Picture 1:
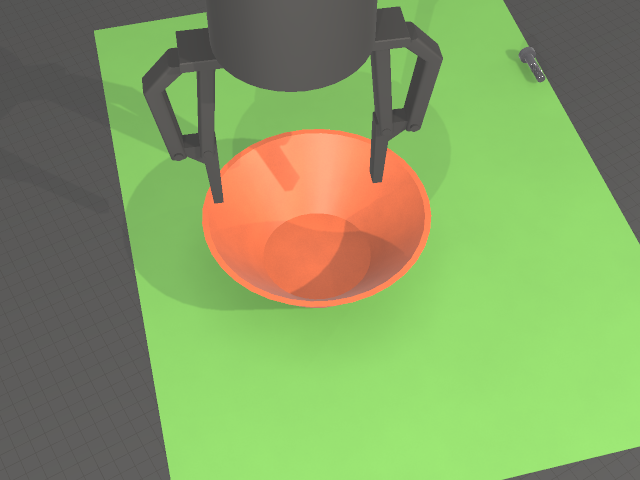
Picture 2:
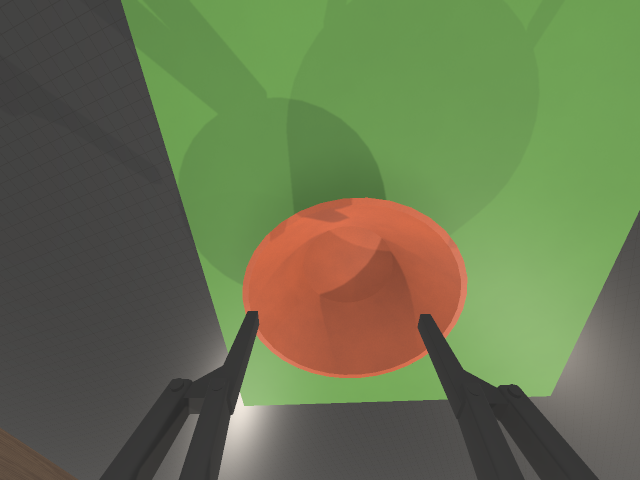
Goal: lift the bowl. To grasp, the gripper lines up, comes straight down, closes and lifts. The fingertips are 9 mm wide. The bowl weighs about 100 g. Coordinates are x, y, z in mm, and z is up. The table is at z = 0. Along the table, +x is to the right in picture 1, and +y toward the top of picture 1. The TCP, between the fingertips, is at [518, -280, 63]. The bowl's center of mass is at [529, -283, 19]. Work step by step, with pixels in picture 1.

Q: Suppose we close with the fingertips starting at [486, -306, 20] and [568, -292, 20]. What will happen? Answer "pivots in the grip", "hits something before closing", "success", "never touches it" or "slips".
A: Open fingertips: [242, 269] and [384, 250]
Their height above the table: 20 mm
Way in: a finger hits the bowl at [232, 261].
Answer: hits something before closing
